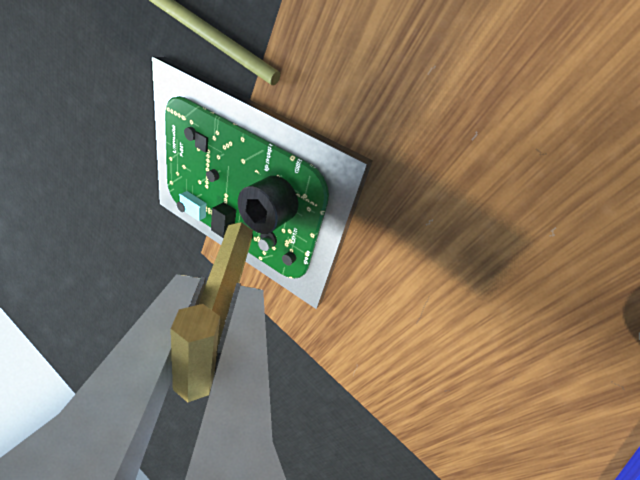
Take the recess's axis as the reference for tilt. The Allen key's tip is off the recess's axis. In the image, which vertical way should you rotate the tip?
Down
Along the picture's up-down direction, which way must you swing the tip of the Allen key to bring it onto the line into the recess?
Downward
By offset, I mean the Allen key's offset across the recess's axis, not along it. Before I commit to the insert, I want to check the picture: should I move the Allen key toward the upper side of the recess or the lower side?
Move it toward the upper side in the picture.
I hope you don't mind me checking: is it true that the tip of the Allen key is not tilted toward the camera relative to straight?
Yes
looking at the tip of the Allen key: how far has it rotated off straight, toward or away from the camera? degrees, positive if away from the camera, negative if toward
+20°
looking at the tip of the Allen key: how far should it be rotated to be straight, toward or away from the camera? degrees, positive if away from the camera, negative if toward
-20°
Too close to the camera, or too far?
Too far.
